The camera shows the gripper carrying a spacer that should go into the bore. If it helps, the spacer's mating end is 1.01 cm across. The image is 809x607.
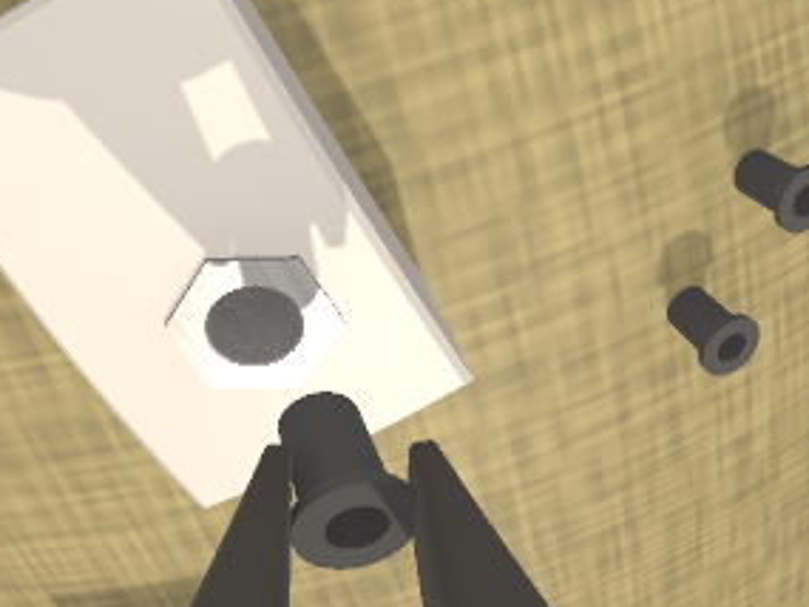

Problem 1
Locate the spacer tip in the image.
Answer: (319, 423)

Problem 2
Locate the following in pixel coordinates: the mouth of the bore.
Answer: (254, 327)

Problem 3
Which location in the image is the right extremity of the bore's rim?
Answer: (302, 322)

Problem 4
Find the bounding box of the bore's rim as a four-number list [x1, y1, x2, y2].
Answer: [207, 288, 302, 364]

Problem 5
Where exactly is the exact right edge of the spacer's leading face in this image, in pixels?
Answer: (360, 415)

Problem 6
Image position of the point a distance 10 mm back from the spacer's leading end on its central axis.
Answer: (337, 474)

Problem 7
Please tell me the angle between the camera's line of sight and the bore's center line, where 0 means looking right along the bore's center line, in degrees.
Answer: 32°

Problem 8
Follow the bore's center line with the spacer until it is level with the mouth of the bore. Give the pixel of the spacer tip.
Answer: (306, 351)

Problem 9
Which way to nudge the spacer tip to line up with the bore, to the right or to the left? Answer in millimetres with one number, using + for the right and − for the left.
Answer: -6

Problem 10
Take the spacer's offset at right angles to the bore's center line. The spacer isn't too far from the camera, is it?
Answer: Yes, it is.

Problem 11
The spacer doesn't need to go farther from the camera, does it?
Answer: No, it doesn't.

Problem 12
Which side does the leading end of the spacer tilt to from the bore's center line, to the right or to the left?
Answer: Left

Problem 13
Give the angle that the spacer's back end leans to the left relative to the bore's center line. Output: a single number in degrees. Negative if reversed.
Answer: -5
